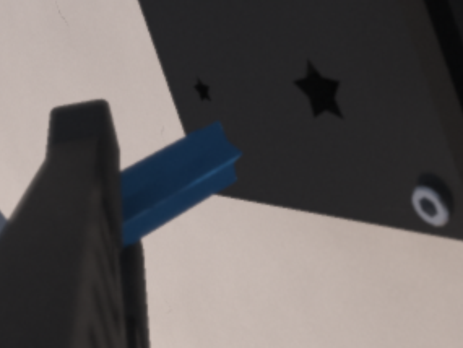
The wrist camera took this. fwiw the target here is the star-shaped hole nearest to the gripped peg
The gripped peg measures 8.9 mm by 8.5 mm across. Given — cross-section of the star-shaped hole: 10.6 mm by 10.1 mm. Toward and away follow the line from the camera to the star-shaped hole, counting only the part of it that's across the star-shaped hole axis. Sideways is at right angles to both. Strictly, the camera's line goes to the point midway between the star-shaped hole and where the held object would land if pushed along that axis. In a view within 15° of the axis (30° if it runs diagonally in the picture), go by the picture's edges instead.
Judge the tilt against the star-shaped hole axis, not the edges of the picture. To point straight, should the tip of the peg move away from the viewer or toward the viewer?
toward

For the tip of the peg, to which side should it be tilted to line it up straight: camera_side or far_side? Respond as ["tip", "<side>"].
["tip", "camera_side"]

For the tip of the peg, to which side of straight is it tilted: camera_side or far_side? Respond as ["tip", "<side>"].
["tip", "far_side"]

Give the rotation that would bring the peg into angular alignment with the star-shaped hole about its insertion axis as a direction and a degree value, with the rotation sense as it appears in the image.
anticlockwise 21 deg
